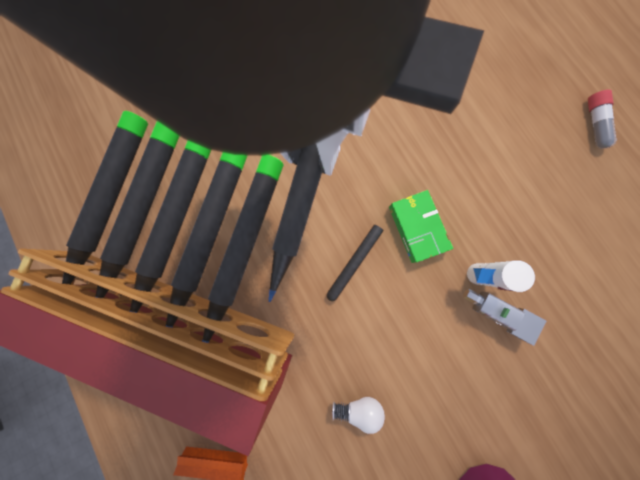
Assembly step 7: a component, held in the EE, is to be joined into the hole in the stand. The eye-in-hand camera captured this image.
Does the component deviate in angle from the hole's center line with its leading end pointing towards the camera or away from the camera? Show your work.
If it were straight, the component would be seen about 78° from end-on
It's seen about 66° from end-on
Its back end leans 78 - 66 = 12° towards the camera, so its leading end points away from the camera
Final answer: away

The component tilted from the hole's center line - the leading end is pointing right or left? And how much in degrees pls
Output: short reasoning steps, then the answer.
Leading end at x=269, y=301
50 mm back along its center line: x=290, y=232
If it were straight, that would be at x=294, y=233
The difference has a component of 3.7 px left
At about 1.48 px/mm, that's 3.7 / 1.48 = 2.5 mm
Its back end leans asin(2.5 / 50) = 3° that way, so its leading end points right
Final answer: 3 degrees right

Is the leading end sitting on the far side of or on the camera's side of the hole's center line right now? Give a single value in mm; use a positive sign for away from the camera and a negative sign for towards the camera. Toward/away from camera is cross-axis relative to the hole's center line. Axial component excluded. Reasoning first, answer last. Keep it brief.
Leading end at x=269, y=301, hole at x=253, y=329
Gap along the axis ≈ 20.9 mm
Pushed straight in, it lands at x=258, y=331
Its miss has a component of 0.4 px towards the camera
Scale that way ≈ 0.49 px/mm
Offset = 0.4 / 0.49 = 0.8 mm
Final answer: -0.8

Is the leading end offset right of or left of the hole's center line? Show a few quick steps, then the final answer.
Leading end at x=269, y=301, hole at x=253, y=329
Gap along the axis ≈ 20.9 mm
Pushed straight in, it lands at x=258, y=331
Its miss has a component of 5.9 px right
Scale that way ≈ 1.48 px/mm
Offset = 5.9 / 1.48 = 4.0 mm
Final answer: right

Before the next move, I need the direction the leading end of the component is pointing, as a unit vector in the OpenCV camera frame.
[-0.30, 0.94, 0.15]
